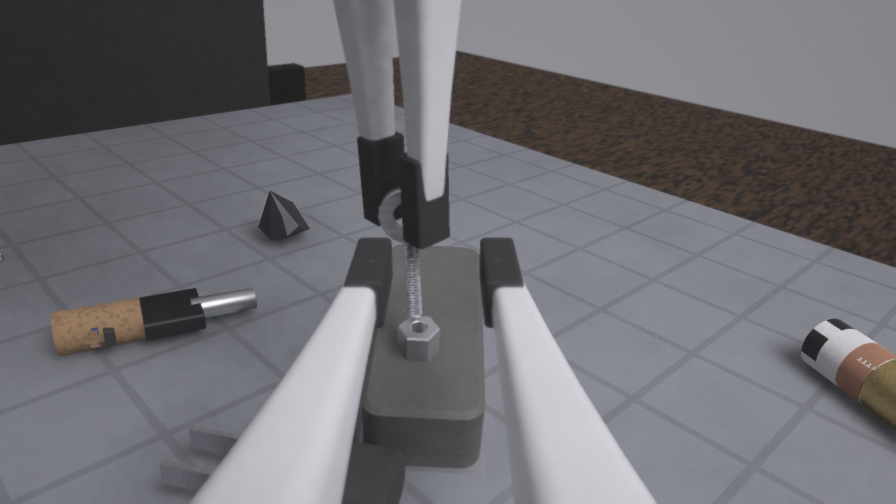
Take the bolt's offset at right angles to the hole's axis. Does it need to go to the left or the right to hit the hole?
right

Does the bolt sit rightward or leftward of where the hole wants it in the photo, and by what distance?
Leftward, 1.2 mm

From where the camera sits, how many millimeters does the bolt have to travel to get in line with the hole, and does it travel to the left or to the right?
1.2 mm, to the right

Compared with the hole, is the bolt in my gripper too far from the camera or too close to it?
It's too far from the camera.

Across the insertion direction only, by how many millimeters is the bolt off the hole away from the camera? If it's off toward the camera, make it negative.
+2.9 mm

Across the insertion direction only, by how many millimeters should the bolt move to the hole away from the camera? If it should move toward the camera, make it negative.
-2.9 mm

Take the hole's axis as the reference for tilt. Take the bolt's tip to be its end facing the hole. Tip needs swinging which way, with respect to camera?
Away from the camera.

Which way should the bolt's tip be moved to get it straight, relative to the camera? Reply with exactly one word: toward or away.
away

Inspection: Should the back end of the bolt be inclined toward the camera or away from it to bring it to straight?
The back end should be inclined 5° toward the camera.

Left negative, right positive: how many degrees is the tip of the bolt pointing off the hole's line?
4°

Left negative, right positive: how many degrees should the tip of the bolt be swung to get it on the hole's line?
-4°

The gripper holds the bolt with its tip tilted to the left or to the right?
The tip is tilted to the right.
